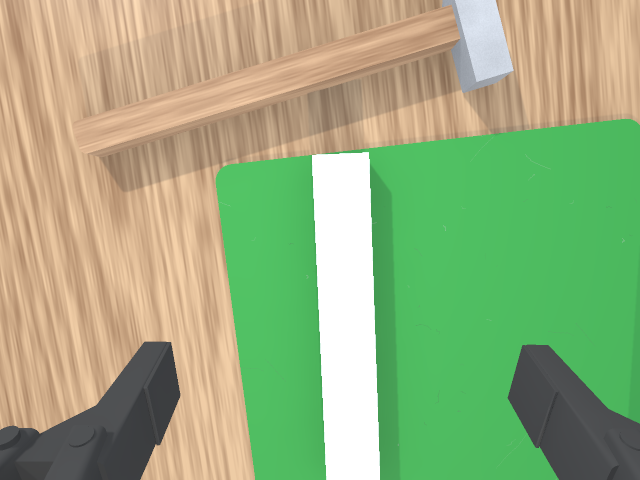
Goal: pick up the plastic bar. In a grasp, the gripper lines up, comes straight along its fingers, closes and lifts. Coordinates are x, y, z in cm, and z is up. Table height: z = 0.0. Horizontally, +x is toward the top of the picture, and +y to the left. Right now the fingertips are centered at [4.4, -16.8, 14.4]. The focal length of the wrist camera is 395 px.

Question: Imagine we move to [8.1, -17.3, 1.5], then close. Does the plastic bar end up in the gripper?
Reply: Yes

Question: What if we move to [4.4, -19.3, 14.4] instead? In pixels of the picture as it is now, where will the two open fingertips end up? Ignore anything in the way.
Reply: [260, 369] and [597, 371]

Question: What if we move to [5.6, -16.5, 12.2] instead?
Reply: [190, 308] and [475, 311]
